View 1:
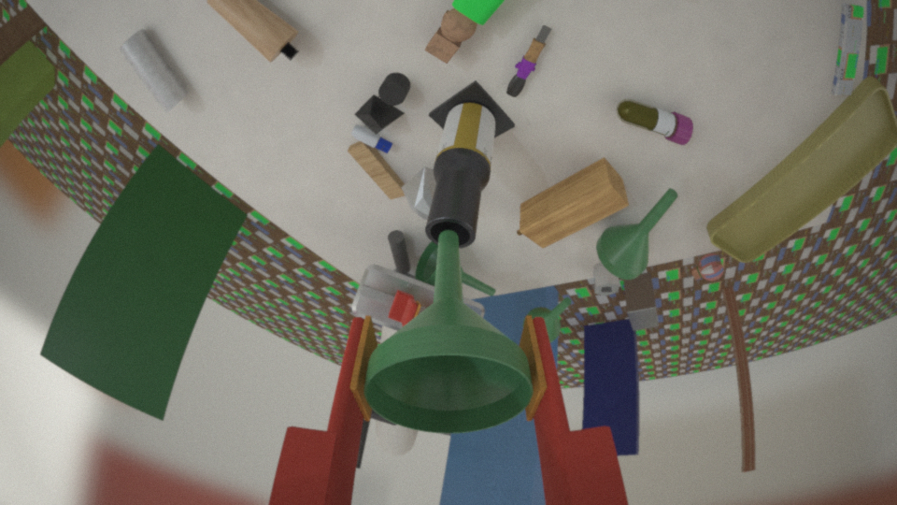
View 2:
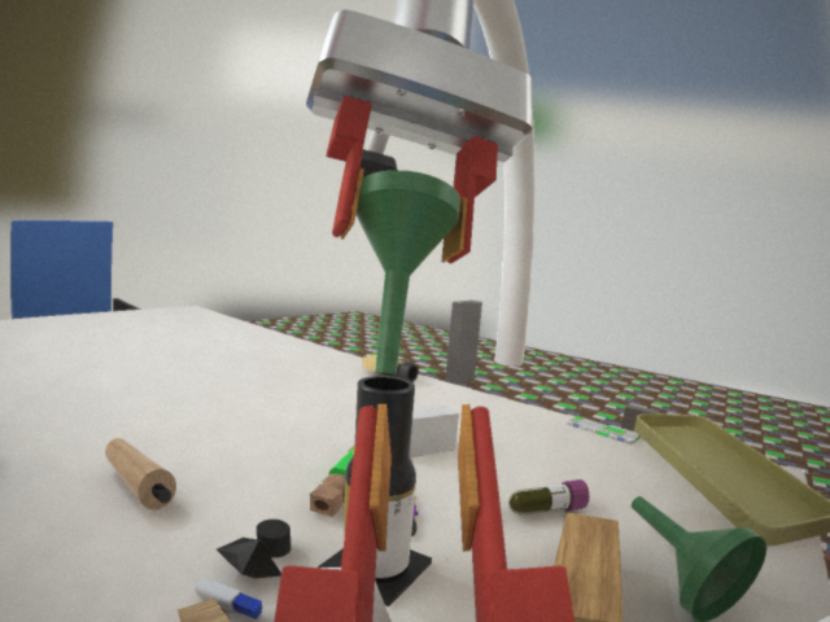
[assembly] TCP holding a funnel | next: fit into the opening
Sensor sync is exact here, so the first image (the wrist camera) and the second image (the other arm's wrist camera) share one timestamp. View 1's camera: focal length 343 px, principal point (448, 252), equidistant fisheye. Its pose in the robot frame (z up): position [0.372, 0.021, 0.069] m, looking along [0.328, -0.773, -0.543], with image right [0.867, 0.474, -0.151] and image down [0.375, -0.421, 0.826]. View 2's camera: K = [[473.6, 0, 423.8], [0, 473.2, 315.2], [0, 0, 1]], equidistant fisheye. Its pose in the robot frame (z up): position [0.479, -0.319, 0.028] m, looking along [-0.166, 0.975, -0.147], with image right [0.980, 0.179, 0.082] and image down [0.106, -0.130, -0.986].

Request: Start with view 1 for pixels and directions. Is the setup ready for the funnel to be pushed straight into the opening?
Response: No. Tilt the funnel's tail end 6° left and 20° away from the camera, pivoting on its tip. Then guide it straight in.
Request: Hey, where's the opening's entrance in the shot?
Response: (450, 234)
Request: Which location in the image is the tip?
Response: (448, 238)
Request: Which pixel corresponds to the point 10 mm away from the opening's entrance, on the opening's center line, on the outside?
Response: (447, 250)
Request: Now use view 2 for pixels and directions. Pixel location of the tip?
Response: (385, 373)
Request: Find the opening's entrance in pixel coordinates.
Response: (386, 383)
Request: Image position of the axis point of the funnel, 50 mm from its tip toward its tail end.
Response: (397, 272)
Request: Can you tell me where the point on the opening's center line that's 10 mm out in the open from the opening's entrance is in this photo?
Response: (387, 363)
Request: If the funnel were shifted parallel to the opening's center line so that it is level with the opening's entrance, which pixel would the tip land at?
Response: (384, 382)
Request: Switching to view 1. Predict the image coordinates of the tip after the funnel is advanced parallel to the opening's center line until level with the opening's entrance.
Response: (449, 231)
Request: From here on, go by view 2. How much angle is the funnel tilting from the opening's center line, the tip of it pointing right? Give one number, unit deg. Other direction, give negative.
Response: -3
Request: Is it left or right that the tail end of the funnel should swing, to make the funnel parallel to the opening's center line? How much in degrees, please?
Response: left, 3°
